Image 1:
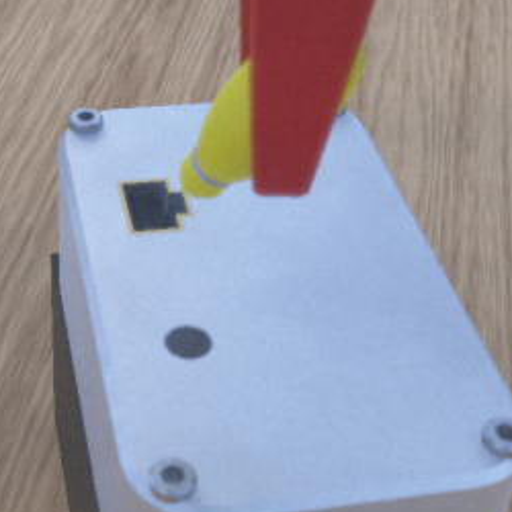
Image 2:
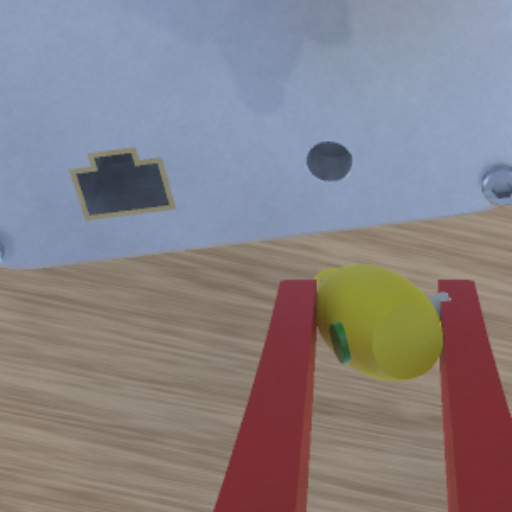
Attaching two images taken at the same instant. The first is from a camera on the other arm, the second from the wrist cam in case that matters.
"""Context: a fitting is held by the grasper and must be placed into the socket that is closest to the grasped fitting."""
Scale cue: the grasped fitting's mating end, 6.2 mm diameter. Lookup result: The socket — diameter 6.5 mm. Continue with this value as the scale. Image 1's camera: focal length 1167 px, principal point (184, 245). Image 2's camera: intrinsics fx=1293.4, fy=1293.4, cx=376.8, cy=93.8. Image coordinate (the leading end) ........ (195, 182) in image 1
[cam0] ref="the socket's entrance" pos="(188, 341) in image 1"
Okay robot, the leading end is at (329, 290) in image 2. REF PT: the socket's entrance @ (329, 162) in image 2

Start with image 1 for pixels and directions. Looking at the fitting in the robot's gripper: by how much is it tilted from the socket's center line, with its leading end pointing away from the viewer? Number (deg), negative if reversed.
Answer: 19

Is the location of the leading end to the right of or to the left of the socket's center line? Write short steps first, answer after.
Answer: Leading end at (195, 182), socket at (188, 341)
Gap along the axis ≈ 29.4 mm
Pushed straight in, it lands at (182, 352)
Its miss has a component of 5.1 px to the left
Scale that way ≈ 7.26 px/mm
Offset = 5.1 / 7.26 = 0.7 mm
=> left

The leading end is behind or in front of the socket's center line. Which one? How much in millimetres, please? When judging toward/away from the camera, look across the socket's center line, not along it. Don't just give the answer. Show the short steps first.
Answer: Image 1: leading end at (195, 182), socket at (188, 341)
Image 2: leading end at (329, 290), socket at (329, 162)
Let g be the gap along the axis, d the offset away from image 1's camera, and s the offset to the right in image 1
s ≈ -0.7 mm
In image 1 it looks 19.2 mm out along the axis: 0.71 g + 0.71 d = 19.2
In image 2 it looks 2.3 mm across the axis (right is positive): -1.0 d - 0.06 s = 2.3
Solving: g = 29.3 mm, d = -2.3 mm
=> 2.3 mm in front

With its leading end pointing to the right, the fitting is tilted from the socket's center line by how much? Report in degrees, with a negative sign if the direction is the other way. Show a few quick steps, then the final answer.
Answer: Leading end at (195, 182)
10 mm back along its center line: (237, 142)
If it were straight, that would be at (201, 113)
The difference has a component of 38.1 px to the right
At about 8.72 px/mm, that's 38.1 / 8.72 = 4.4 mm
Its rear end leans asin(4.4 / 10) = 26° that way, so its leading end points to the left
=> -26

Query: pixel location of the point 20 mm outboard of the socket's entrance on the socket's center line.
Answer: (197, 230)

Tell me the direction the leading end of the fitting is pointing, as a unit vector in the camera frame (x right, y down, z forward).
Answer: [-0.47, 0.42, 0.78]

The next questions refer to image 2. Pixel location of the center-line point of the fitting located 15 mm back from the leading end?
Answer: (365, 313)

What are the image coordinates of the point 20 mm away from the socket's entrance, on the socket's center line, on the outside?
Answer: (317, 241)

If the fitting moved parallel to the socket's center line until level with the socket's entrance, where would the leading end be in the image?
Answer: (344, 168)

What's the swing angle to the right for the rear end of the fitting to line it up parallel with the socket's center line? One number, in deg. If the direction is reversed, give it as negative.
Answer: -16

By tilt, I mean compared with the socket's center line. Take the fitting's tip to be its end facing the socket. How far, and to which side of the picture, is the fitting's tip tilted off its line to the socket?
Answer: 16° to the left
